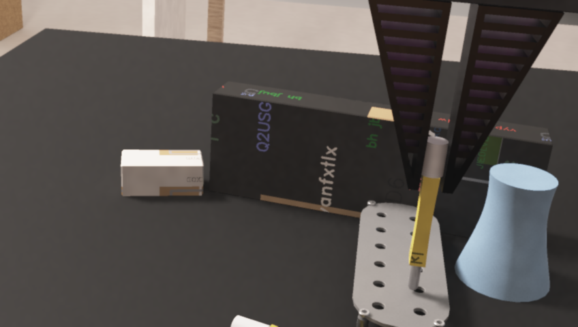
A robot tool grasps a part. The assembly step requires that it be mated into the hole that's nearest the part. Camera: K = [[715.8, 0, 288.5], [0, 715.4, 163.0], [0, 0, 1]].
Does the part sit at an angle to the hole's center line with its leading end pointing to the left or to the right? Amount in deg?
0°
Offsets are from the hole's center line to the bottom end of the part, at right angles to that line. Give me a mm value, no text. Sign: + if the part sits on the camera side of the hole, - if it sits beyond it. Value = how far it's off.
3.1
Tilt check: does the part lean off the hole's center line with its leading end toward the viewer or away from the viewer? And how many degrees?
0°
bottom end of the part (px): [412, 288]
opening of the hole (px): [418, 289]
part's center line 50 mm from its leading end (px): [429, 187]
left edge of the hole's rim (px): [412, 288]
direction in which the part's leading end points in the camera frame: [-0.07, 0.92, 0.38]
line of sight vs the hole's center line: 59°
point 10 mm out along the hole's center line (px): [422, 270]
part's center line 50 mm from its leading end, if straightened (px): [429, 187]
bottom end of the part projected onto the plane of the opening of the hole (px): [412, 291]
